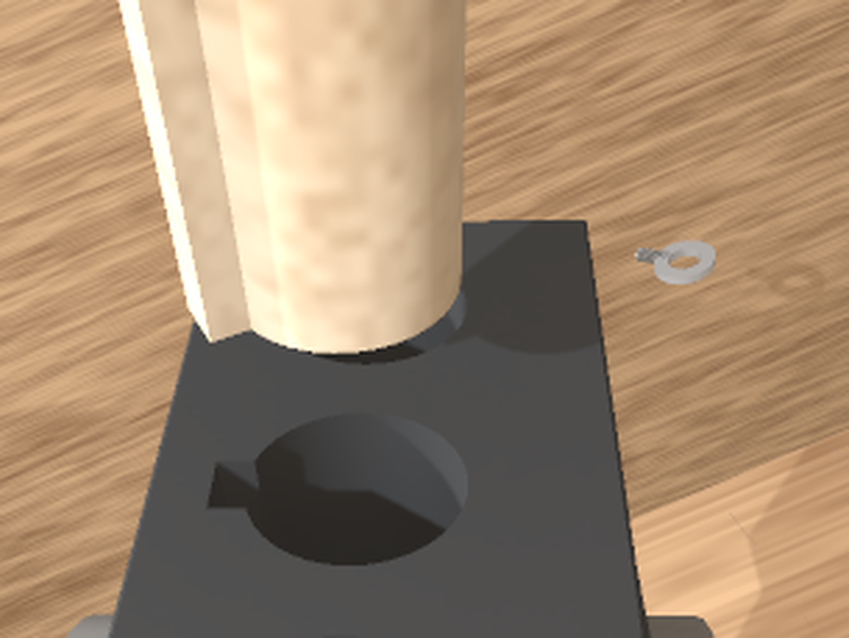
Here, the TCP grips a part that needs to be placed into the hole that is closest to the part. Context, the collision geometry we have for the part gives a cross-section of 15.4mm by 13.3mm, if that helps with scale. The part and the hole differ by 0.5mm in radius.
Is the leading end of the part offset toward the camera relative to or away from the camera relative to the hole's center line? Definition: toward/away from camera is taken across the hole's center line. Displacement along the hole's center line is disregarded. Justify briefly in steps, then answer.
Tip at (344, 278), hole at (355, 484)
Gap along the axis ≈ 12.3 mm
Pushed straight in, it lands at (358, 447)
Its miss has a component of 36.3 px away from the camera
Scale that way ≈ 10.24 px/mm
Offset = 36.3 / 10.24 = 3.5 mm
Answer: away
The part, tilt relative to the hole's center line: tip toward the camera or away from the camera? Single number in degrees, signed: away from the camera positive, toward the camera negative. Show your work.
If it were straight, the part would be seen about 59° from end-on
It's seen about 56° from end-on
Its tail end leans 59 - 56 = 3° toward the camera, so its tip points away from the camera
Answer: 3
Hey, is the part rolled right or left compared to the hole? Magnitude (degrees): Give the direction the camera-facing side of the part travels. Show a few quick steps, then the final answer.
Across its tip, its midline runs from (217, 319) to (463, 239)
Matched to the hole, that would run from (209, 278) to (480, 277)
So it's rolled about 29° right
Answer: right, 29 degrees
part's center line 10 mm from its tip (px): (329, 99)
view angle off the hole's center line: 48 degrees
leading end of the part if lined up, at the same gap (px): (340, 314)
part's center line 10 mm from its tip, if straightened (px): (328, 94)
